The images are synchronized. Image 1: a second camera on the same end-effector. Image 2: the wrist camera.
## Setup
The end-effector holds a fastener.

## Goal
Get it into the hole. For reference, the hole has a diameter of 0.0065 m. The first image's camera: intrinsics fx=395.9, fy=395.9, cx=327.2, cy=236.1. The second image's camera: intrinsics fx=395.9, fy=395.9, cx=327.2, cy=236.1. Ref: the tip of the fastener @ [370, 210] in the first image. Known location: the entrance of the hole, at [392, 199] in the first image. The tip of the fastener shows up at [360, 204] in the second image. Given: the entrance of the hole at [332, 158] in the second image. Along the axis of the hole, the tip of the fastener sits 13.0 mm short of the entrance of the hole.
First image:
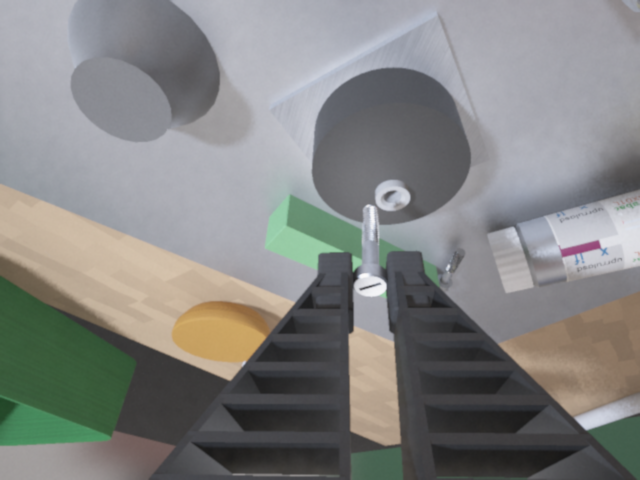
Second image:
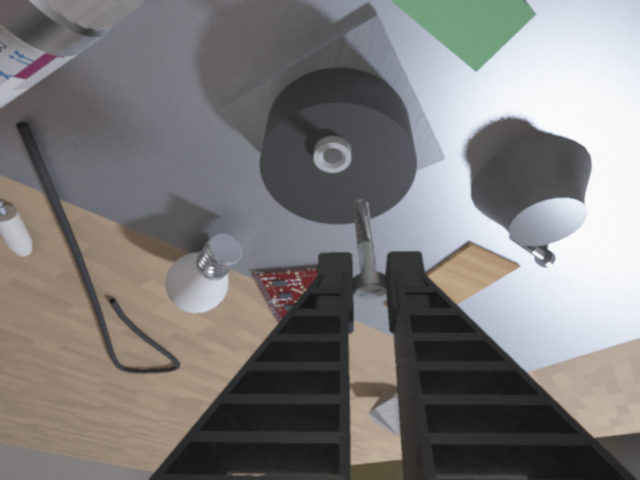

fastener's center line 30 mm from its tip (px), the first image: [370, 283]
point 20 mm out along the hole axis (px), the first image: [398, 242]
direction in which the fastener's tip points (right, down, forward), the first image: [0.08, -0.70, 0.71]
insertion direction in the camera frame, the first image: [0.02, -0.77, 0.64]
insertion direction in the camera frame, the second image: [0.02, -0.77, 0.64]
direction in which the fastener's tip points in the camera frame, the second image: [-0.04, -0.82, 0.57]
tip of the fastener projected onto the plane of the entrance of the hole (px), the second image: [359, 176]
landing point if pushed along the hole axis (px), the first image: [368, 182]
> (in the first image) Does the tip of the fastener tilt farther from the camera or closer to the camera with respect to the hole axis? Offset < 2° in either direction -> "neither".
farther
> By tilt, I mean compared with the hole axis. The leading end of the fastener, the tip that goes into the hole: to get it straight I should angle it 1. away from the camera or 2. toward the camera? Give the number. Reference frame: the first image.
2
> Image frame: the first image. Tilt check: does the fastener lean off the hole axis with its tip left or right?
right
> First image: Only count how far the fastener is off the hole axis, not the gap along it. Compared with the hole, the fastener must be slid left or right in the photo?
Right
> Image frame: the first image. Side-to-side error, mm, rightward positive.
-7.7 mm
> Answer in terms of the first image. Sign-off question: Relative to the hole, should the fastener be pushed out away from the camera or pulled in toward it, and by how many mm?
Out away from the camera, 9.1 mm
